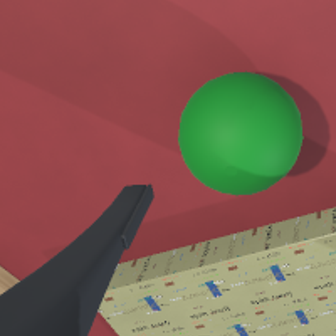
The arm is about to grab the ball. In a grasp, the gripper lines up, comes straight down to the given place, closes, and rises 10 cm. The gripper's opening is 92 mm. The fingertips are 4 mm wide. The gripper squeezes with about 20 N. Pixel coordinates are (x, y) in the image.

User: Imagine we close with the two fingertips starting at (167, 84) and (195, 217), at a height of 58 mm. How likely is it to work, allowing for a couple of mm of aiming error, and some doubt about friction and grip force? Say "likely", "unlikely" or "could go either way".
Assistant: unlikely
